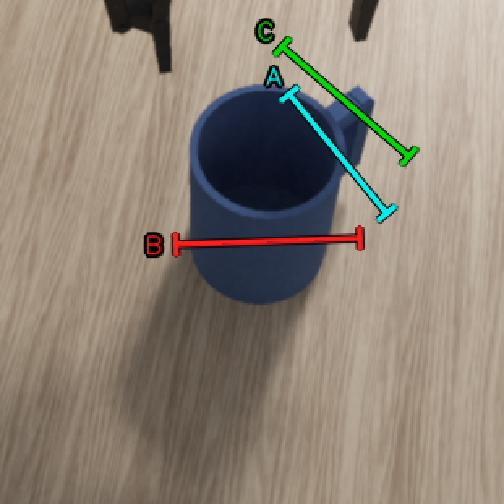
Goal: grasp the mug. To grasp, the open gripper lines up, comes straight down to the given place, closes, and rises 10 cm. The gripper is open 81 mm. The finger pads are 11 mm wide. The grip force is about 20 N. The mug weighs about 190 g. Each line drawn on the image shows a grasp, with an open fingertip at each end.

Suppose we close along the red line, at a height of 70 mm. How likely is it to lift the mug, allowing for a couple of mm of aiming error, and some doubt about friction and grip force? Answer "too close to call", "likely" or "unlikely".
unlikely
